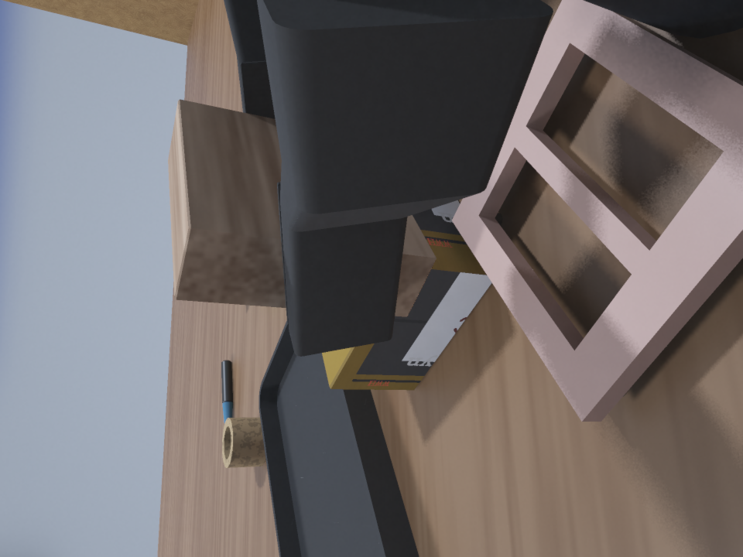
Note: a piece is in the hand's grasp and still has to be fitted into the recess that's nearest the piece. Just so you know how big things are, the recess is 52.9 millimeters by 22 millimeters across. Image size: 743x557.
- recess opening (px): [542, 239]
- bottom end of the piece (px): [387, 219]
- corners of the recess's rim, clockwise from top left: [514, 147], [631, 274], [574, 350], [478, 215]
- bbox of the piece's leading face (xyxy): [351, 139, 437, 317]
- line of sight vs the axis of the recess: 50 degrees
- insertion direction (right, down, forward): [0.90, 0.09, 0.42]
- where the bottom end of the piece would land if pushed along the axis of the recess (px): [540, 241]
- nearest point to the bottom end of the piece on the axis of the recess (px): [388, 217]

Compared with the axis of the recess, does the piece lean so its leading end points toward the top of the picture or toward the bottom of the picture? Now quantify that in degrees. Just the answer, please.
0 degrees

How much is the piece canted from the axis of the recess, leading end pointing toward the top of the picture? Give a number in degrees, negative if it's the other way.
0
